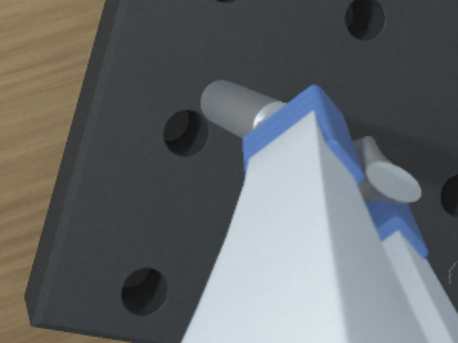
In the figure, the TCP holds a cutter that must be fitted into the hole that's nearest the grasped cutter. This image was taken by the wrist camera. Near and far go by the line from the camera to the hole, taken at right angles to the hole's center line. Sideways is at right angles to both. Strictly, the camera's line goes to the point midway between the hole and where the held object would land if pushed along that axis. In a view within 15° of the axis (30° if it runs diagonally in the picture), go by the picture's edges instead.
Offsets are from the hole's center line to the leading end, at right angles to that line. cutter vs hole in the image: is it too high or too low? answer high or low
high

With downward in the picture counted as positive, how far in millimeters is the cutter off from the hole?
-8.6 mm
